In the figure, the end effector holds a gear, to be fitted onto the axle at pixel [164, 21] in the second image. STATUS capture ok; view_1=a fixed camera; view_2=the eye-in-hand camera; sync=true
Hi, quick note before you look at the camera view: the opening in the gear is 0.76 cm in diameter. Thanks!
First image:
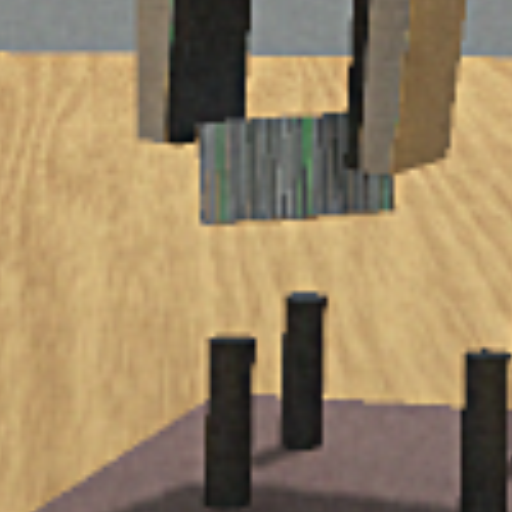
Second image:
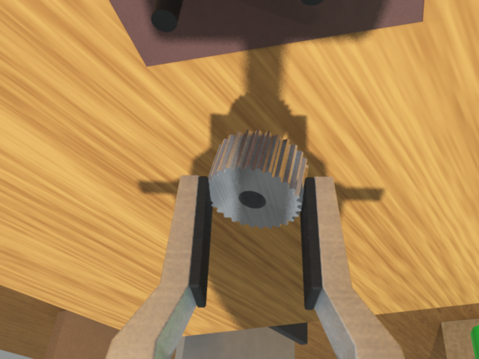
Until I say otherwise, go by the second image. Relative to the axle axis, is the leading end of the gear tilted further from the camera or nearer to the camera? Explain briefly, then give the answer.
If it were straight, the gear would be seen about 54° from end-on
It's seen about 49° from end-on
Its rear end leans 54 - 49 = 5° nearer to the camera, so its leading end points further from the camera
Answer: further

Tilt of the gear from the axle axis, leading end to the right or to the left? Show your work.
Leading end at (262, 163)
10 mm back along its center line: (254, 190)
If it were straight, that would be at (260, 192)
The difference has a component of 5.9 px to the left
At about 3.62 px/mm, that's 5.9 / 3.62 = 1.6 mm
Its rear end leans asin(1.6 / 10) = 9° that way, so its leading end points to the right
Answer: right

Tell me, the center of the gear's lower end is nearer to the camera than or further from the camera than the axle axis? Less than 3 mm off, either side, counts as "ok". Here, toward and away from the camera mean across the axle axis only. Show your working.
The second image: leading end at (262, 163), axle at (164, 21)
The first image: leading end at (298, 218), axle at (232, 339)
Let g be the gap along the axis, d the offset away from the second image's camera, and s the offset to the right in the second image
s ≈ 32.6 mm
In the second image it looks 28.4 mm out along the axis: 0.63 g + 0.76 d - 0.15 s = 28.4
In the first image it looks 16.2 mm out along the axis: 0.98 g - 0.14 d - 0.12 s = 16.2
Solving: g = 23.9 mm, d = 24.0 mm
Answer: further
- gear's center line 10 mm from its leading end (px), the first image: (295, 145)
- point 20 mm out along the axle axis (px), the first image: (236, 207)
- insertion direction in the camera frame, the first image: [-0.03, 1.00, -0.03]
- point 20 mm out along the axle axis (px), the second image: (150, 73)
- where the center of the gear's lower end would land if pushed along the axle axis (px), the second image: (266, 102)
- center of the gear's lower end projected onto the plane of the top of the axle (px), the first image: (293, 394)

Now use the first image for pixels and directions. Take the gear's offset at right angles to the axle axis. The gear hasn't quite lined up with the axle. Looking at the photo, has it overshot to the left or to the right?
It has overshot to the right.

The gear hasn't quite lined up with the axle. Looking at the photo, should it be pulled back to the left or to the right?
It should be pulled back to the left.
